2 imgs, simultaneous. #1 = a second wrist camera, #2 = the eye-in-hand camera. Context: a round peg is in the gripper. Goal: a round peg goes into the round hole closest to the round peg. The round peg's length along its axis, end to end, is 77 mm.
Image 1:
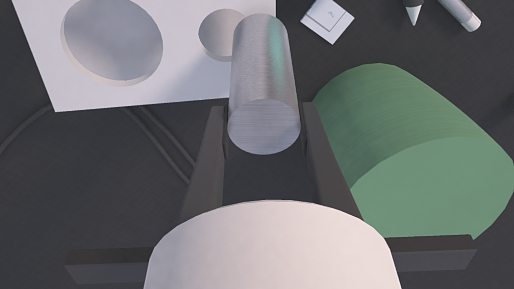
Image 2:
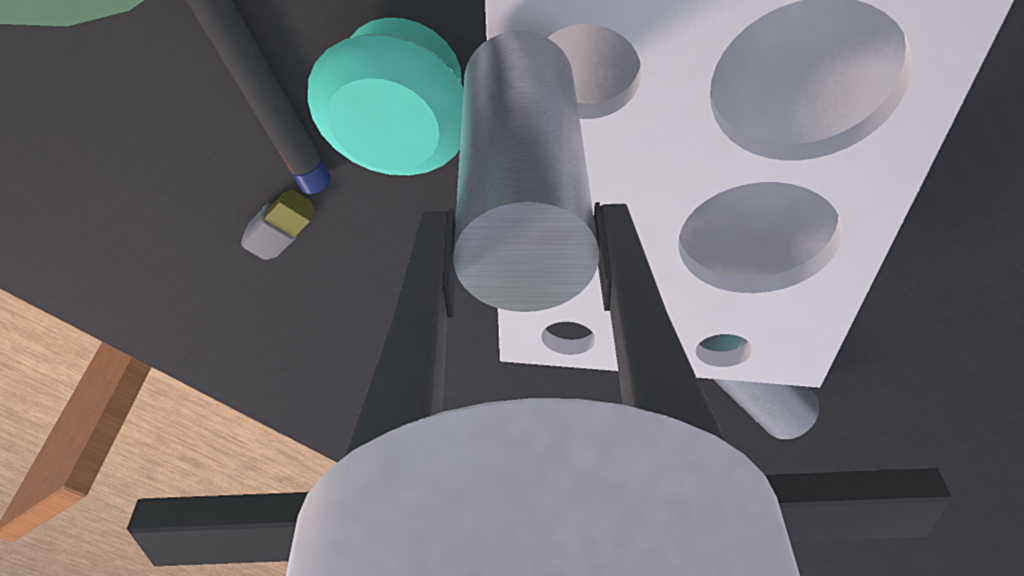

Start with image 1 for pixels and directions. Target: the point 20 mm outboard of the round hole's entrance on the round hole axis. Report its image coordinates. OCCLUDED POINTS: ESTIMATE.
[229, 50]
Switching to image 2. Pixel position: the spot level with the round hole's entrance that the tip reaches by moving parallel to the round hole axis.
[521, 69]
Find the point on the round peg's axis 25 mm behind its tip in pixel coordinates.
[520, 129]
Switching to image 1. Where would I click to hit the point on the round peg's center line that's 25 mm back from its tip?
[261, 63]
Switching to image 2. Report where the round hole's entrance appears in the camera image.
[585, 74]
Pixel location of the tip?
[518, 82]
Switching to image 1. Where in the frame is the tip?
[260, 39]
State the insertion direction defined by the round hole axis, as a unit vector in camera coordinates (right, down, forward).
[-0.15, -0.60, 0.79]
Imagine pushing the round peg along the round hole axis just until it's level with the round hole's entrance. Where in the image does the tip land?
[258, 34]
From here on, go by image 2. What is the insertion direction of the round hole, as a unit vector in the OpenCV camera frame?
[0.10, -0.75, 0.66]
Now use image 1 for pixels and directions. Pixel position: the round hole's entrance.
[226, 36]
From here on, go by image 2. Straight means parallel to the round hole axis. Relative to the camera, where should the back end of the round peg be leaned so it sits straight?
Away from the camera
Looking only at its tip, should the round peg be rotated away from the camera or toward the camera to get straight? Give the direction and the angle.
Toward the camera, 6°
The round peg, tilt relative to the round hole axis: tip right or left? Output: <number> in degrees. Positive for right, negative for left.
-7
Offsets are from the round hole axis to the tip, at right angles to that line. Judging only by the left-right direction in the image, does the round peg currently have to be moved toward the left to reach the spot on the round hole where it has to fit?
No
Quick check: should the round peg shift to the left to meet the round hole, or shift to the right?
It should shift to the right.
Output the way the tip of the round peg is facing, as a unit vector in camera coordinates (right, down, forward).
[-0.02, -0.68, 0.73]
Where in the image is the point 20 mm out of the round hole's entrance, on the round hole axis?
[582, 115]
